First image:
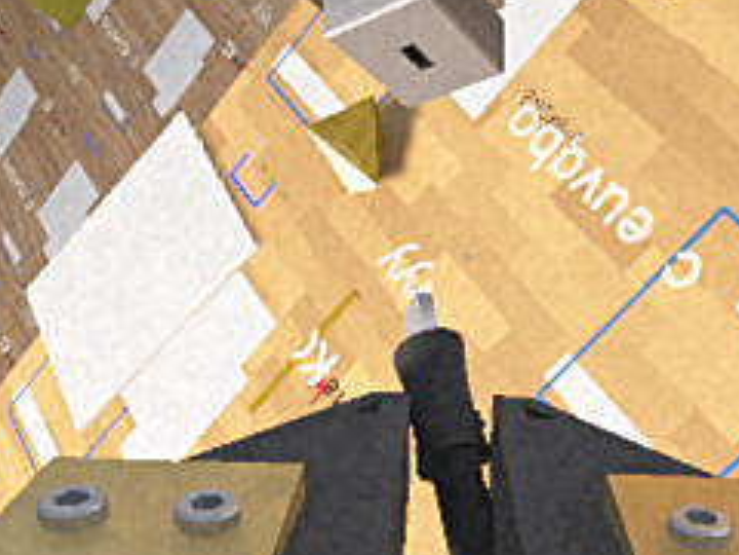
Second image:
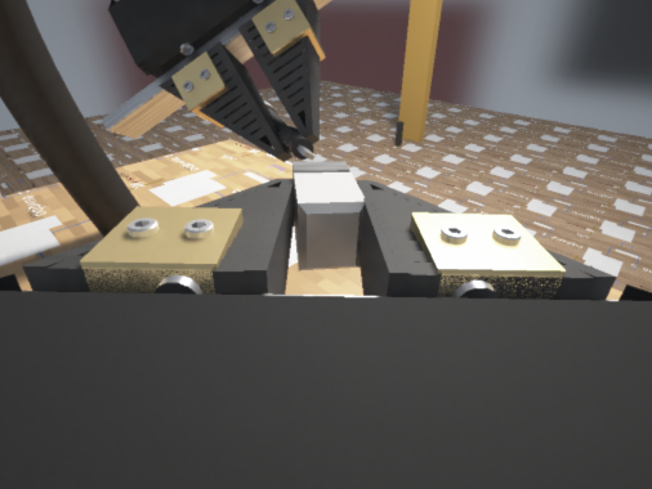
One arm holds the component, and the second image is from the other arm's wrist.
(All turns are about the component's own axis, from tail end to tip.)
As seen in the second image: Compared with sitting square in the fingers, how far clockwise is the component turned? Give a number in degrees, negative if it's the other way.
-22.2
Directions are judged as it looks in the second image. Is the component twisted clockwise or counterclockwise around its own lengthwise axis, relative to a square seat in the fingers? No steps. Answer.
Counterclockwise
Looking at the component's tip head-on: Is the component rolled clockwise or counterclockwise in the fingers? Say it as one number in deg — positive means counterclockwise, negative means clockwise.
+22.2
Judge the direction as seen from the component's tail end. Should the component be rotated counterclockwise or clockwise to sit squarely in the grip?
Counterclockwise
